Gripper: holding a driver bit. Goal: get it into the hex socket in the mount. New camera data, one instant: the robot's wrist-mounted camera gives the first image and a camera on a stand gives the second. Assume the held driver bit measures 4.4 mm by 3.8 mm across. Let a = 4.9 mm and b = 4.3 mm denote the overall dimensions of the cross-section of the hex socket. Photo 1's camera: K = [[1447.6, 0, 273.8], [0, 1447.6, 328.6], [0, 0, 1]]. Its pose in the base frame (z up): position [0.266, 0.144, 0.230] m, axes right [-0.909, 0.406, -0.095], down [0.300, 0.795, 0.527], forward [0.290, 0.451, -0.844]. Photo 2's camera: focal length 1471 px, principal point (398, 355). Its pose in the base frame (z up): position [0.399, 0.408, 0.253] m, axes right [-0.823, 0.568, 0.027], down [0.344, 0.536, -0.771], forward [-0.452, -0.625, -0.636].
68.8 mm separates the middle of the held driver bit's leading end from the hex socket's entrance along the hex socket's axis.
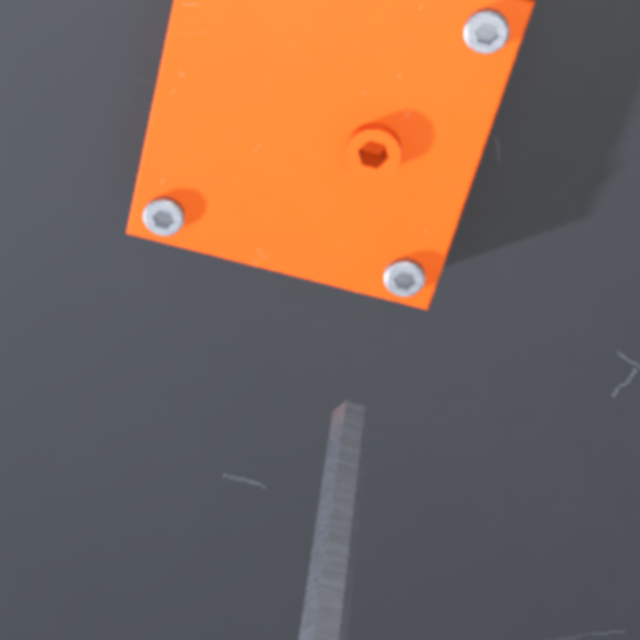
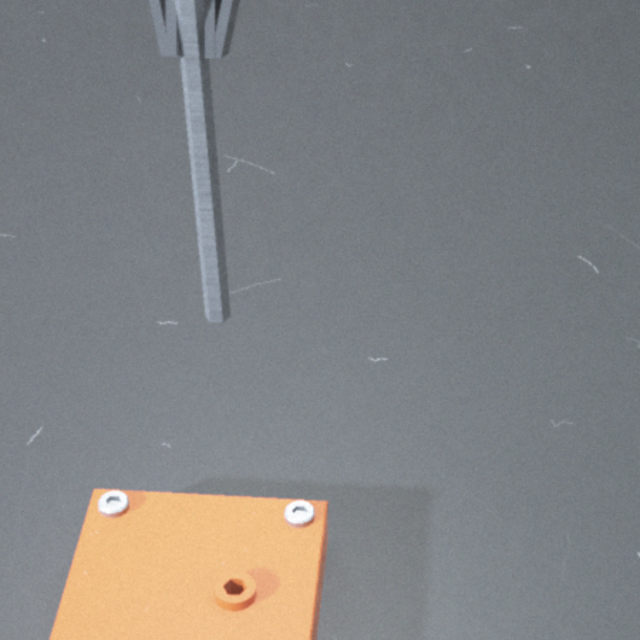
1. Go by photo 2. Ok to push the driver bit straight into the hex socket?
No. Swing the driver bit's tail end 2° toward the viewer, pivoting on its tip. Then push it straight in.
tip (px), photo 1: (351, 415)
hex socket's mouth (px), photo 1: (373, 154)
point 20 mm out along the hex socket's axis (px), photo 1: (368, 215)
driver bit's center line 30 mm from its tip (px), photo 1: (329, 588)
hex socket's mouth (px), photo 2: (235, 587)
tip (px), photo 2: (218, 317)
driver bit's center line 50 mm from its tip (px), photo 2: (193, 49)
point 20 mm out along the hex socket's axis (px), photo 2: (230, 517)
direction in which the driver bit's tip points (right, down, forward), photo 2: [0.00, 0.79, 0.61]
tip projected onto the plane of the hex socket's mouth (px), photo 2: (235, 587)
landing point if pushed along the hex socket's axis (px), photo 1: (374, 154)
